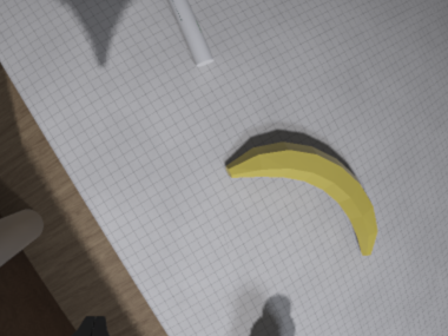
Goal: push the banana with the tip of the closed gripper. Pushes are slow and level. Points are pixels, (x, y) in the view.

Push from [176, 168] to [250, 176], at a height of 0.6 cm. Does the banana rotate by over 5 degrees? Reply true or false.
false
